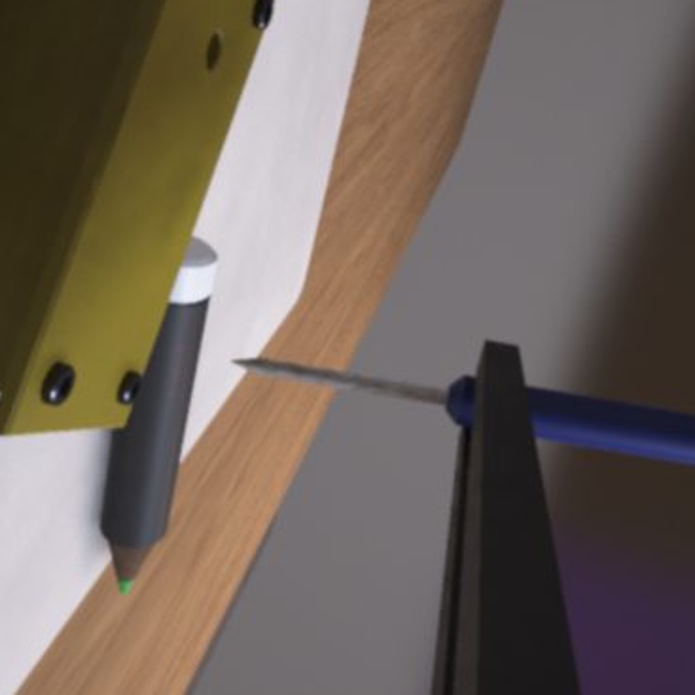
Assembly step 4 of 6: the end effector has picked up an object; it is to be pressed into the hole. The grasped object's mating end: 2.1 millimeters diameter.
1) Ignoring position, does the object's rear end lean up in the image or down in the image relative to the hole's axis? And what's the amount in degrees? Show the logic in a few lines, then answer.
Tip at [231, 361]
50 mm back along its center line: [641, 430]
If it were straight, that would be at [632, 493]
The difference has a component of 58.5 px up in the image
At about 8.12 px/mm, that's 58.5 / 8.12 = 7.2 mm
Its rear end leans asin(7.2 / 50) = 8° that way, so its tip points down in the image
So: 8° up
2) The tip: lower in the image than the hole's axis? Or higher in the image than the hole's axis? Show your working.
Tip at [231, 361], hole at [214, 50]
Gap along the axis ≈ 12.6 mm
Pushed straight in, it lands at [125, 326]
Its miss has a component of 289.9 px down in the image
Scale that way ≈ 8.77 px/mm
Offset = 289.9 / 8.77 = 33.1 mm
So: Lower
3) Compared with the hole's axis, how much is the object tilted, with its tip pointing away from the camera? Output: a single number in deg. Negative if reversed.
-4
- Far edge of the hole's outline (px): [219, 55]
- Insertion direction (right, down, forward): [-0.95, -0.32, -0.07]
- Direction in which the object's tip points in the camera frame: [-0.98, -0.17, -0.13]
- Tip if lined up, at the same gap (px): [320, 88]
